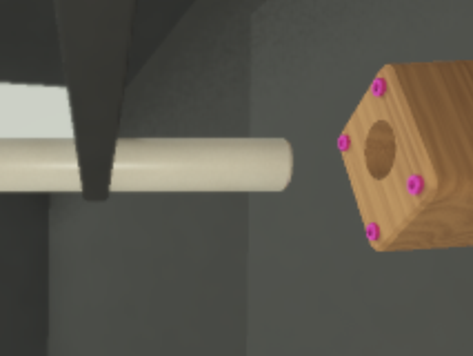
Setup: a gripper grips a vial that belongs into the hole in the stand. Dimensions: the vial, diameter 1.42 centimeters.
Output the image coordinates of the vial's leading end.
[284, 164]
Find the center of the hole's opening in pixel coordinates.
[379, 150]
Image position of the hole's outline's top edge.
[380, 120]
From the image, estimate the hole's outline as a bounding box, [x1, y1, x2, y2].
[364, 119, 395, 179]
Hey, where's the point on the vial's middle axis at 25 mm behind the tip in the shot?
[193, 164]
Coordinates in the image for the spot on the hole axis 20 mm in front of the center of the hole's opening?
[308, 154]
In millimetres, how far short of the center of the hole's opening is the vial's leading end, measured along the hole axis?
27 mm
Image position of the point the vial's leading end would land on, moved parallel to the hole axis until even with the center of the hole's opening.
[381, 159]
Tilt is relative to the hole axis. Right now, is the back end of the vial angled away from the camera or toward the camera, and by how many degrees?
Away from the camera, 3 degrees
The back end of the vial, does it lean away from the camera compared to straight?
Yes
